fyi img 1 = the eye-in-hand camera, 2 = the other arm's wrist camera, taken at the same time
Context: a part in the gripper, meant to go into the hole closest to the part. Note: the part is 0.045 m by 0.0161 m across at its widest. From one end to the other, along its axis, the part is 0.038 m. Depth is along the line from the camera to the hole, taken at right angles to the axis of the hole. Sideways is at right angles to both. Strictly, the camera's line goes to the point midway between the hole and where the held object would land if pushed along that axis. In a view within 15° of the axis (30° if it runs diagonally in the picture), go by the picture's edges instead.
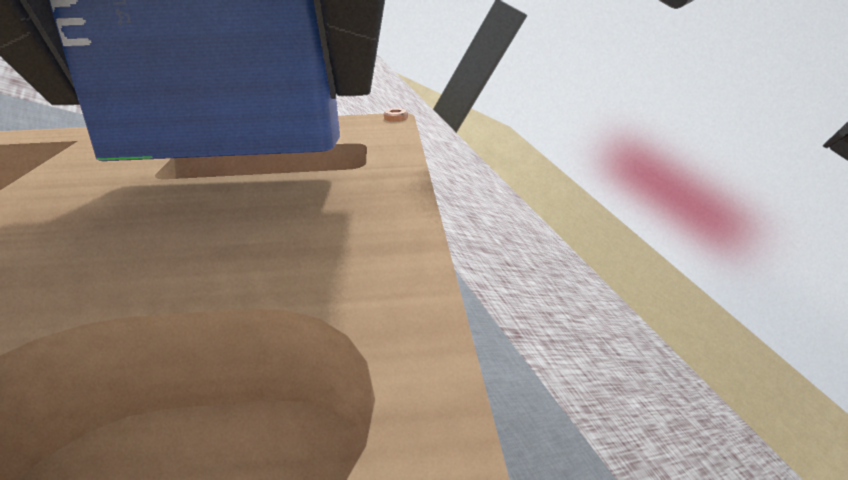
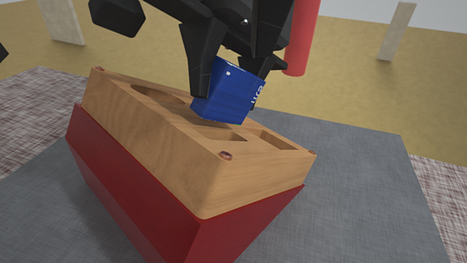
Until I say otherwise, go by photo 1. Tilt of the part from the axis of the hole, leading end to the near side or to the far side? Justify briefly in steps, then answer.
Leading end at (225, 147)
20 mm back along its center line: (205, 41)
If it were straight, that would be at (201, 42)
The difference has a component of 1.8 px to the far side
At about 0.74 px/mm, that's 1.8 / 0.74 = 2.4 mm
Its rear end leans asin(2.4 / 20) = 7° that way, so its leading end points to the near side
Answer: near side
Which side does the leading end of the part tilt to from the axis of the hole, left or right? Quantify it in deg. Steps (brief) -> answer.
Leading end at (225, 147)
20 mm back along its center line: (205, 41)
If it were straight, that would be at (201, 42)
The difference has a component of 3.7 px right
At about 5.81 px/mm, that's 3.7 / 5.81 = 0.6 mm
Its rear end leans asin(0.6 / 20) = 2° that way, so its leading end points left
Answer: left, 2°
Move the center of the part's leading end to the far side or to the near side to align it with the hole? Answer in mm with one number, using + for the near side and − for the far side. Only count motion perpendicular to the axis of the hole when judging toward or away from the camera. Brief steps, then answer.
Photo 1: leading end at (225, 147), hole at (266, 159)
Photo 2: leading end at (216, 116), hole at (222, 134)
Let g be the gap along the axis, d the offset away from photo 1's camera, and s the offset to the right in photo 1
s ≈ -7.8 mm
In photo 1 it looks 3.4 mm out along the axis: 0.94 g + 0.33 d + 0.01 s = 3.4
In photo 2 it looks -8.5 mm across the axis (right is positive): 0.95 d - 0.32 s = -8.5
Solving: g = 7.8 mm, d = -11.6 mm
Answer: -11.6
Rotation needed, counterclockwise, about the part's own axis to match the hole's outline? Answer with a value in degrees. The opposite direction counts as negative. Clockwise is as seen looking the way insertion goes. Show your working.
Across its leading end, its midline runs from (113, 152) to (337, 143)
Matched to the hole, that would run from (110, 153) to (337, 141)
So it's rolled about 3° clockwise
Answer: 3
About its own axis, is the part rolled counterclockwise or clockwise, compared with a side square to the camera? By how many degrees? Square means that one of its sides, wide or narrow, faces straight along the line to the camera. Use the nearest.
clockwise, 20°
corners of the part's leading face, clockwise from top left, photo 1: (89, 162), (133, 144), (341, 135), (332, 151)
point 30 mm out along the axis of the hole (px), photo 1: (240, 20)
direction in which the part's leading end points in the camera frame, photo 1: [0.04, 0.92, 0.39]
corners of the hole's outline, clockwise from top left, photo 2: (189, 126), (232, 131), (249, 141), (208, 139)
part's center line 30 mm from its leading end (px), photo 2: (237, 79)
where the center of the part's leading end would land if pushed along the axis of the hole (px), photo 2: (212, 126)
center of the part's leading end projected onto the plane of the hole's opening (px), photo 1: (234, 183)
